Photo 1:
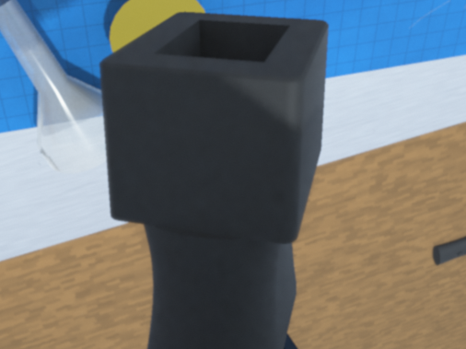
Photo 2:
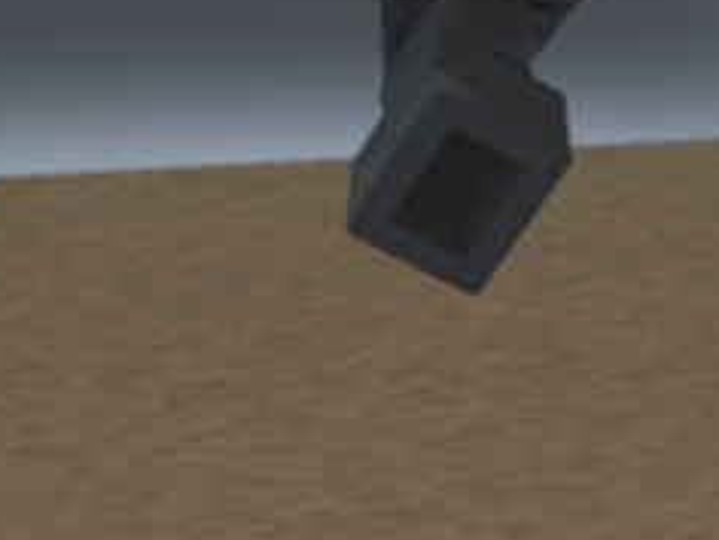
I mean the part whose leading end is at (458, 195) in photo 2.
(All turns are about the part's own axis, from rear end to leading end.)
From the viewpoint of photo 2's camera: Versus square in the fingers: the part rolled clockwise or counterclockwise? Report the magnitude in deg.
14.7° clockwise
